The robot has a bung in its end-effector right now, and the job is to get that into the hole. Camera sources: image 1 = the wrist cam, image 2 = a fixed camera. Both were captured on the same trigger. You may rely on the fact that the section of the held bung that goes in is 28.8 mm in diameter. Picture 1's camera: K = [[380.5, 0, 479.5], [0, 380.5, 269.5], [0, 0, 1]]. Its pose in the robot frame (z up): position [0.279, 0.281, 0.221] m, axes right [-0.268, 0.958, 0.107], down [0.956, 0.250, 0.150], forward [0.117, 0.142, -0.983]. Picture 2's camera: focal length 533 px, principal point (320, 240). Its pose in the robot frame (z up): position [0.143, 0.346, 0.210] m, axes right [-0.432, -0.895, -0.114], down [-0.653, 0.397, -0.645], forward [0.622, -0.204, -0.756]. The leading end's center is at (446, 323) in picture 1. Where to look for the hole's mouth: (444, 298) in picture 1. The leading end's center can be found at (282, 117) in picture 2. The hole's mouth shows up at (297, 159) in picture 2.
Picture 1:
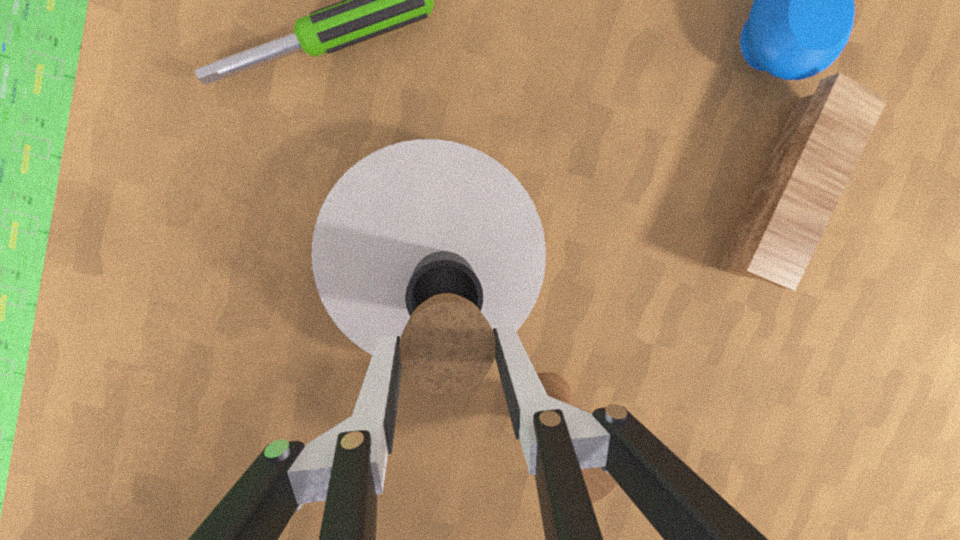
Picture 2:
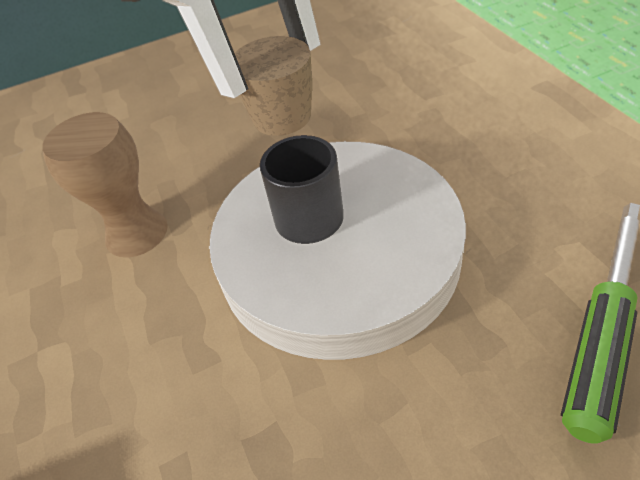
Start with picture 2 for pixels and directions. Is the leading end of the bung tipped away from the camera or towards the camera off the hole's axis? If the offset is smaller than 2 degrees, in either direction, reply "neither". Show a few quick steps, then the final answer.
If it were straight, the bung would be seen about 54° from end-on
It's seen about 54° from end-on
Its rear end leans 54 - 54 = 0°
Final answer: neither
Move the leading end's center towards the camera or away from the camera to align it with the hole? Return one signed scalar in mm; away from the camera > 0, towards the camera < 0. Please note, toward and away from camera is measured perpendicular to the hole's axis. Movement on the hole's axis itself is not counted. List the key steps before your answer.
Picture 2: leading end at (282, 117), hole at (297, 159)
Picture 1: leading end at (446, 323), hole at (444, 298)
Let g be the gap along the axis, d the offset away from picture 2's camera, and s the offset to the right in picture 2
s ≈ -3.0 mm
In picture 2 it looks 18.2 mm out along the axis: 0.76 g + 0.65 d + 0.01 s = 18.2
In picture 1 it looks 9.7 mm out along the axis: 0.22 g + 0.8 d - 0.56 s = 9.7
Solving: g = 20.2 mm, d = 4.5 mm
Final answer: -4.5
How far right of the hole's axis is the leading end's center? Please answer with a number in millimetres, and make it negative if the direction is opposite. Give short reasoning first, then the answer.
Leading end at (282, 117), hole at (297, 159)
Gap along the axis ≈ 20.1 mm
Pushed straight in, it lands at (289, 154)
Its miss has a component of 6.9 px left
Scale that way ≈ 2.28 px/mm
Offset = 6.9 / 2.28 = 3.0 mm
Final answer: -3.0
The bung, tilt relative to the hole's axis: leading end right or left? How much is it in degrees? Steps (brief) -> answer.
Leading end at (282, 117)
20 mm back along its center line: (273, 74)
If it were straight, that would be at (273, 74)
The difference has a component of 0.0 px right
At about 2.61 px/mm, that's 0.0 / 2.61 = 0.0 mm
Its rear end leans asin(0.0 / 20) = 0° that way
Final answer: 0 degrees
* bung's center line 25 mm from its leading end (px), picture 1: (448, 346)
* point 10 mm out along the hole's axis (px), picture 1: (445, 304)
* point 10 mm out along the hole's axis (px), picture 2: (294, 141)
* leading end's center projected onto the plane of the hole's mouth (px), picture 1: (445, 310)
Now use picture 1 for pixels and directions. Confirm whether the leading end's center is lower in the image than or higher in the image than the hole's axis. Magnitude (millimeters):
lower, 5.3 mm
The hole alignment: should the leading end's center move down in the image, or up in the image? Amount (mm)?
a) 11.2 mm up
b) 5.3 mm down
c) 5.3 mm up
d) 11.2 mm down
c
